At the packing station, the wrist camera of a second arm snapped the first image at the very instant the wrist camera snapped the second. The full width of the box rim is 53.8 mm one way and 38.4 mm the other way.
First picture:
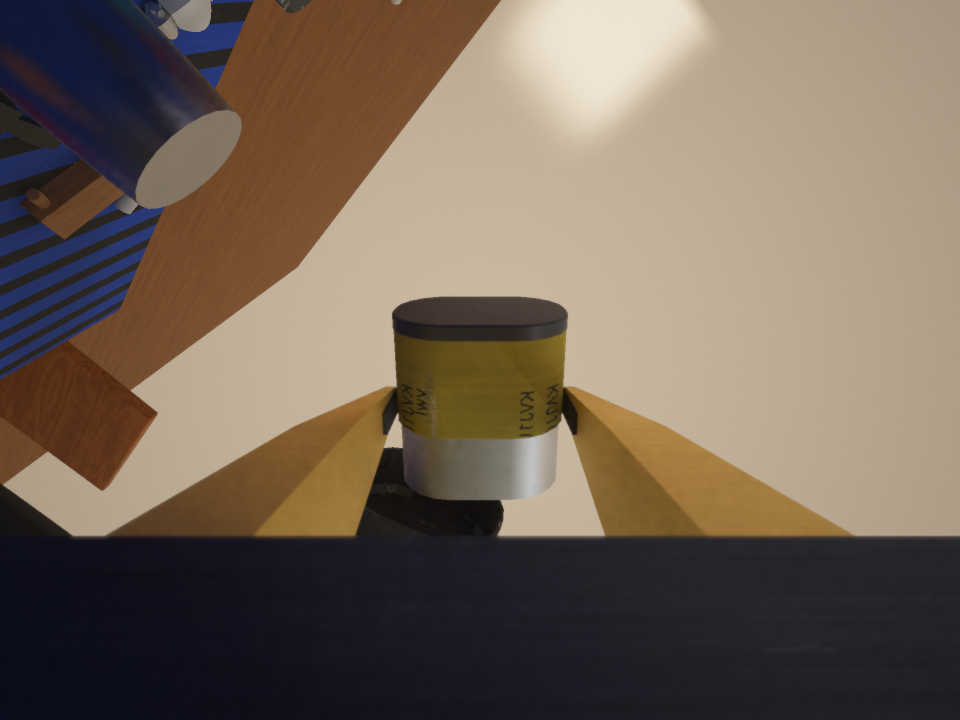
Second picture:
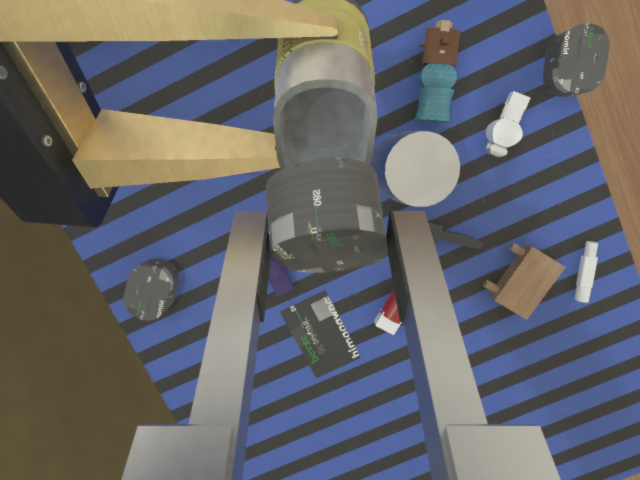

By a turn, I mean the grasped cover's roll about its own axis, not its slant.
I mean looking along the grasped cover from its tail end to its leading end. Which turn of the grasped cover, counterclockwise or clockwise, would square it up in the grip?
clockwise
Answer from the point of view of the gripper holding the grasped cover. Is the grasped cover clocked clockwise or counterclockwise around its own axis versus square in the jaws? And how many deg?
11 deg counterclockwise
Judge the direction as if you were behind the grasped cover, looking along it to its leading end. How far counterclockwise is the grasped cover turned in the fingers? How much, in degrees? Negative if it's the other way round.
+11
